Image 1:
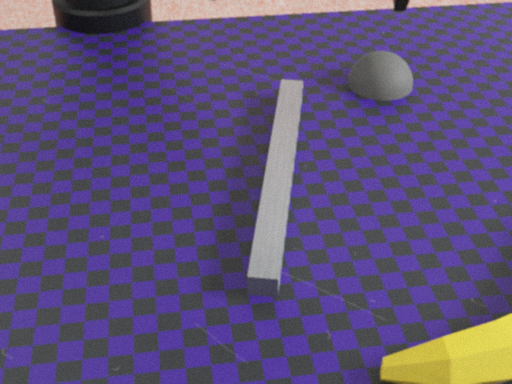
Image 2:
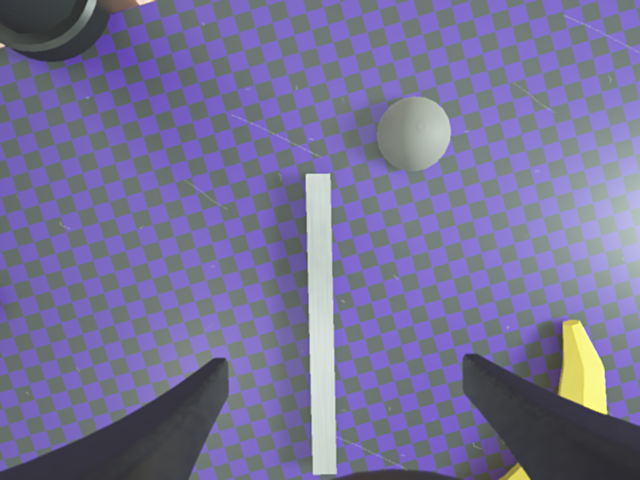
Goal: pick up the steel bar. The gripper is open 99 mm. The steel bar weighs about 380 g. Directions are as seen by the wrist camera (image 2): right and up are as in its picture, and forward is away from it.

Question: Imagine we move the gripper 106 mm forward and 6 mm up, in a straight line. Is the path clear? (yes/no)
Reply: yes

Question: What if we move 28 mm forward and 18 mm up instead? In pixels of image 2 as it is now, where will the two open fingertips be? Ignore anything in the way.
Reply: (242, 320) and (441, 317)

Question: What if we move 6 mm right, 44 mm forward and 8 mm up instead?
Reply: (259, 333) and (443, 330)

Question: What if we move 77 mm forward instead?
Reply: (258, 332) and (416, 330)

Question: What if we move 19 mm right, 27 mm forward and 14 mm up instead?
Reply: (280, 329) and (480, 326)
